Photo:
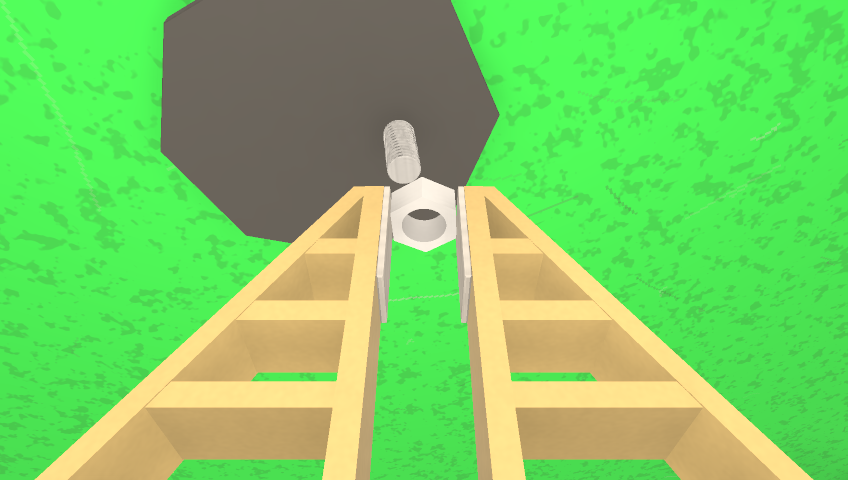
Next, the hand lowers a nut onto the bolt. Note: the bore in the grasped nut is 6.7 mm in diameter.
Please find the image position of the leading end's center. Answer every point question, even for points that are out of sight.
[424, 204]
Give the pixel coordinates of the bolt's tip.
[404, 170]
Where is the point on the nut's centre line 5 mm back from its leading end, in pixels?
[424, 225]
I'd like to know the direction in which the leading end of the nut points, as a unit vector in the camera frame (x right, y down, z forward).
[0.00, -0.69, 0.73]
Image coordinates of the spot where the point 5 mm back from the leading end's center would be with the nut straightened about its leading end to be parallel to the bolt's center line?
[427, 224]
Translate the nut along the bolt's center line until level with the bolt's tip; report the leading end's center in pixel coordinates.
[417, 166]
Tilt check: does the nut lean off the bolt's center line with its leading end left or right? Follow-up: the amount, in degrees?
right, 7°
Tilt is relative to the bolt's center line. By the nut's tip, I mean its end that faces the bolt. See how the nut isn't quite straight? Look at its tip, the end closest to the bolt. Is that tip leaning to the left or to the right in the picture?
Right
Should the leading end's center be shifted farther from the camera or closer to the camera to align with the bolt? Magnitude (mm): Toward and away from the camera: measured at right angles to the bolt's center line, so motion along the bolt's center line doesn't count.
farther, 0.4 mm
